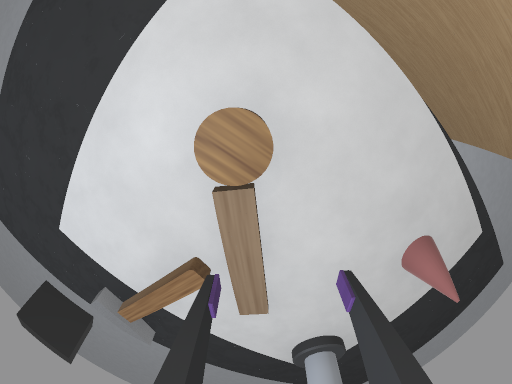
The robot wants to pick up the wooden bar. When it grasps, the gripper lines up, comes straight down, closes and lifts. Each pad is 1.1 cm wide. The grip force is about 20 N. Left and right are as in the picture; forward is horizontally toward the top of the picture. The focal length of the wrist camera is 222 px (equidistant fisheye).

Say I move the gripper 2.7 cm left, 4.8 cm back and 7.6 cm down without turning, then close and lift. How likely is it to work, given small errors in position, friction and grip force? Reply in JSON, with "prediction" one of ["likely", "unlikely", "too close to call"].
{"prediction": "unlikely"}

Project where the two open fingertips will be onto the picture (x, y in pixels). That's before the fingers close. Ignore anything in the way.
(207, 260) and (274, 260)

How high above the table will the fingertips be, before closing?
2.5 cm
